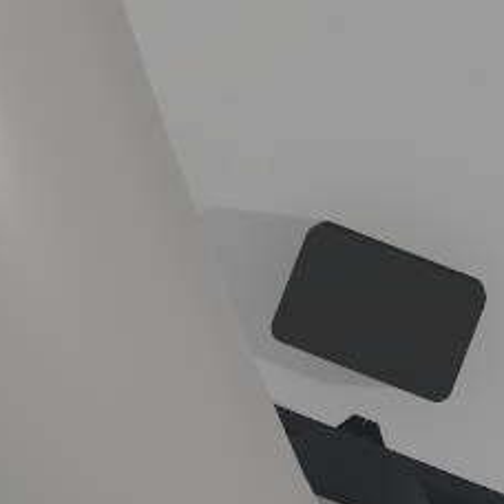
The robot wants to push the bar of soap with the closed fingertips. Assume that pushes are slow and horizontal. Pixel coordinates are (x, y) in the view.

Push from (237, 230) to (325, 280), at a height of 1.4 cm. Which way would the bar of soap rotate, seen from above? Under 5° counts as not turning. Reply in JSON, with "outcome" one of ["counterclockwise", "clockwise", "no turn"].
{"outcome": "no turn"}

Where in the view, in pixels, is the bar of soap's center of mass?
(380, 309)

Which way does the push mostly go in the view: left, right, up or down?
right
